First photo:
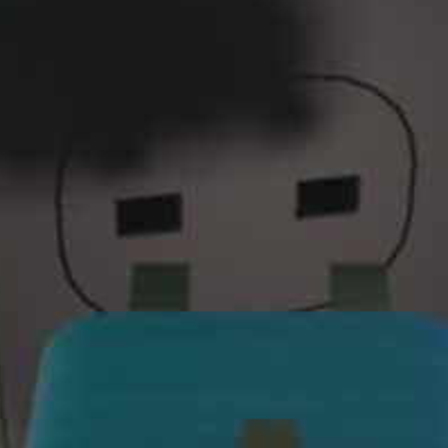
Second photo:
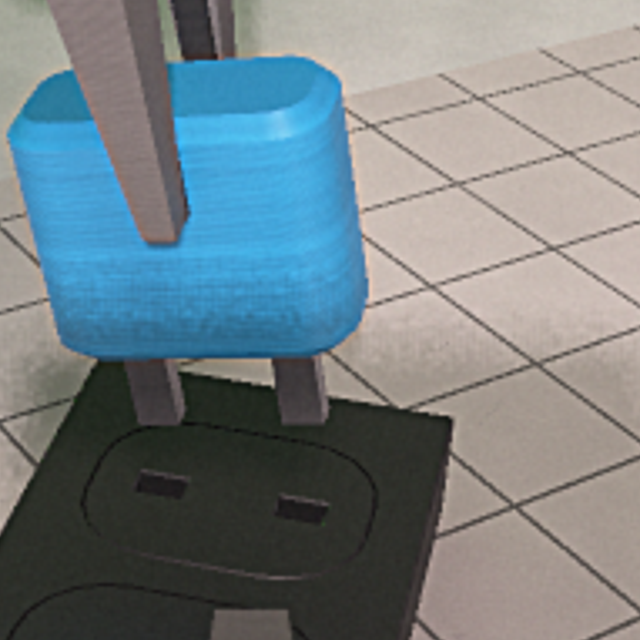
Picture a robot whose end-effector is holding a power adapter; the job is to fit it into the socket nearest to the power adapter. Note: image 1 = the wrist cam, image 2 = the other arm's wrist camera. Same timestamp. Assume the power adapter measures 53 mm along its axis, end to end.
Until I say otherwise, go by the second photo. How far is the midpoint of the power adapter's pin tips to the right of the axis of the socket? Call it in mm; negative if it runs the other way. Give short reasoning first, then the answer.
Tip at (233, 418), socket at (230, 496)
Gap along the axis ≈ 14.2 mm
Pushed straight in, it lands at (229, 495)
Its miss has a component of 1.2 px to the left
Scale that way ≈ 6.57 px/mm
Offset = 1.2 / 6.57 = 0.2 mm
Answer: -0.2
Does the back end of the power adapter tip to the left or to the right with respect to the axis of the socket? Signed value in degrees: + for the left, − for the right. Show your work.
Tip at (233, 418)
50 mm back along its center line: (173, 112)
If it were straight, that would be at (250, 108)
The difference has a component of 76.6 px to the left
At about 7.57 px/mm, that's 76.6 / 7.57 = 10.1 mm
Its back end leans asin(10.1 / 50) = 12° that way, so its tip points to the right
Answer: 12
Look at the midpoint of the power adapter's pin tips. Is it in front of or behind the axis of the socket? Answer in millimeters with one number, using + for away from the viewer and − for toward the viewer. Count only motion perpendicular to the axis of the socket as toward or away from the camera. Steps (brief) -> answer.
The second photo: tip at (233, 418), socket at (230, 496)
The first photo: tip at (260, 274), socket at (239, 206)
Let g be the gap along the axis, d the offset away from the second photo's camera, and s the offset to the right in the second photo
s ≈ -0.2 mm
In the second photo it looks 11.5 mm out along the axis: 0.8 g + 0.6 d = 11.5
In the first photo it looks 8.0 mm out along the axis: 0.59 g - 0.81 d + 0.05 s = 8.0
Solving: g = 14.1 mm, d = 0.4 mm
Answer: 0.4
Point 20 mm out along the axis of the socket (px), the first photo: (272, 307)
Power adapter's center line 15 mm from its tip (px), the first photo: (259, 365)
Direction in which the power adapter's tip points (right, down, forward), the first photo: [0.00, -0.56, 0.83]
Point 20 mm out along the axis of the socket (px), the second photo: (236, 387)
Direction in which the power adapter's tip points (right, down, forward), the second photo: [0.15, 0.80, 0.58]
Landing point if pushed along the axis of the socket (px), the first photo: (237, 204)
